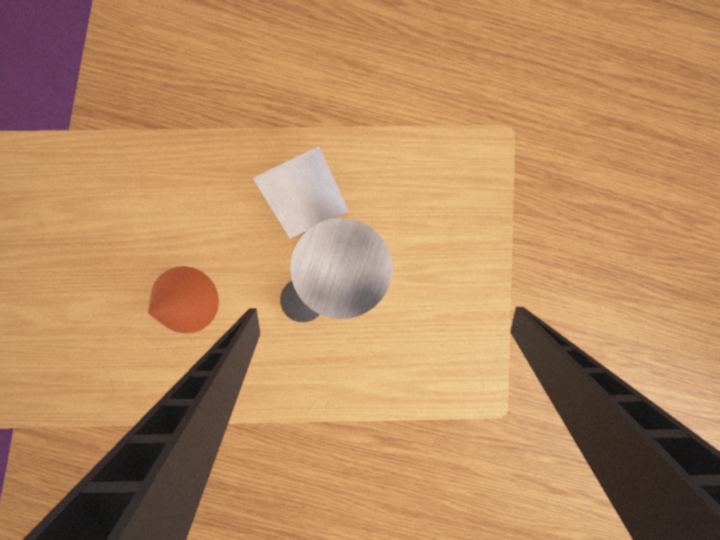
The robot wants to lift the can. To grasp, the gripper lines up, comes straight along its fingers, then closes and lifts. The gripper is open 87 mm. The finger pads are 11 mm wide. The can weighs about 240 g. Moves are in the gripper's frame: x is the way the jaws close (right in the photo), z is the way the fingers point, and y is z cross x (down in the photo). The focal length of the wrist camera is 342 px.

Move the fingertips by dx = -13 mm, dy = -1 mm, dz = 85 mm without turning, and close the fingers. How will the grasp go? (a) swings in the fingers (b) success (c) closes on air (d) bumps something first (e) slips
b

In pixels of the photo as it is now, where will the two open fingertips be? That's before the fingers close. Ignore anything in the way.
(273, 234) and (428, 234)

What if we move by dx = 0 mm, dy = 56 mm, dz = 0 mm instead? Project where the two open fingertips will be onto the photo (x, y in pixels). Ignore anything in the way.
(276, 436) and (486, 434)

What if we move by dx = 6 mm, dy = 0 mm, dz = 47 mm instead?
(297, 264) and (483, 263)

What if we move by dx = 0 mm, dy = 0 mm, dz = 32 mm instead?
(278, 278) and (481, 277)

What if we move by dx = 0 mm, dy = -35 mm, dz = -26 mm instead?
(209, 258) and (589, 256)
